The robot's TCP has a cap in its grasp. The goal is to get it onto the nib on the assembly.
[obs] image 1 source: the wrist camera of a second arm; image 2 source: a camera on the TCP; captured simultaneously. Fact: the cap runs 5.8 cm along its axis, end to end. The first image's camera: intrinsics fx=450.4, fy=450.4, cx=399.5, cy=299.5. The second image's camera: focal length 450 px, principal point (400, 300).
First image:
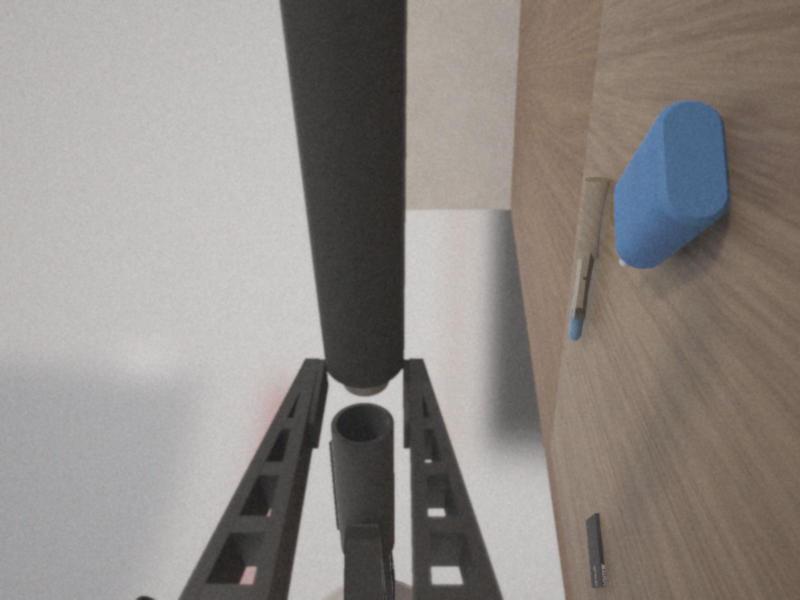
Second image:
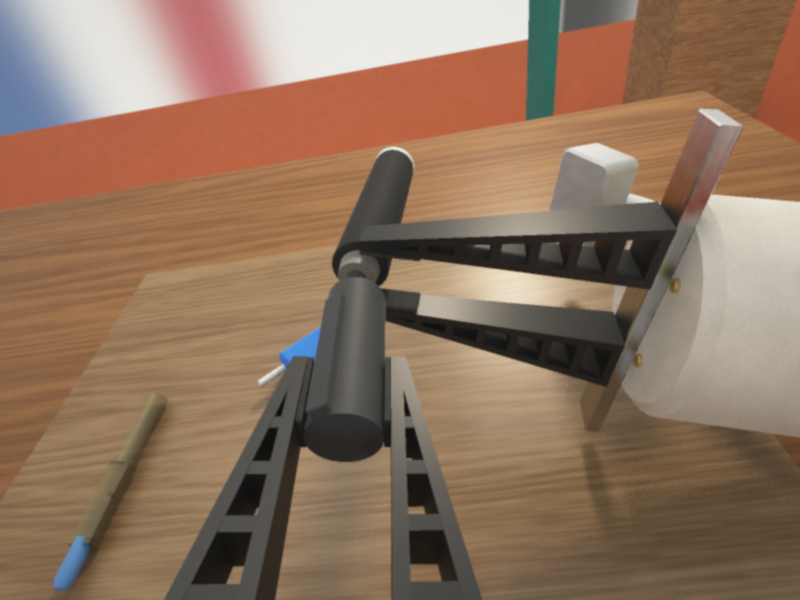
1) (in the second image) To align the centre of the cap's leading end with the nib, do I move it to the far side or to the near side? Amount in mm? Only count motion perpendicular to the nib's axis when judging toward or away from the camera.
2.5 mm to the far side

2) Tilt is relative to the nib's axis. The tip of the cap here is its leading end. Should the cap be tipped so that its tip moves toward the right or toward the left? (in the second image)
Its tip should move toward the right.

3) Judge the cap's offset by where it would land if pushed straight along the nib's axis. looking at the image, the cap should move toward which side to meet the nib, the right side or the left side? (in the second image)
the left side

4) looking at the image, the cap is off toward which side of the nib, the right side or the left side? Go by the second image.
the right side
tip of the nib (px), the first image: (366, 391)
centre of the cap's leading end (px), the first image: (362, 422)
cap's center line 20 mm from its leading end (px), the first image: (364, 468)
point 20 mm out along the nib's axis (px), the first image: (369, 433)
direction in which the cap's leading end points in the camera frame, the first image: [0.00, -0.89, -0.45]
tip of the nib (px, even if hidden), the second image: (353, 285)
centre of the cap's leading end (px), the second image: (356, 300)
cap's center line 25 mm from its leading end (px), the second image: (352, 349)
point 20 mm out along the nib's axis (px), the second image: (342, 319)
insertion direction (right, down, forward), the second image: [0.12, -0.60, 0.79]
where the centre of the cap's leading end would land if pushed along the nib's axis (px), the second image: (362, 282)
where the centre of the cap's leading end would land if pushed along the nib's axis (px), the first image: (360, 398)

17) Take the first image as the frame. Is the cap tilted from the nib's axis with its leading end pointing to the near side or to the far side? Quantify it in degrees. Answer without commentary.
8 deg to the far side

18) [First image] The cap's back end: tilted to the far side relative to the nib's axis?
no

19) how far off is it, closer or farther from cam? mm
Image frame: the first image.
closer, 3.0 mm
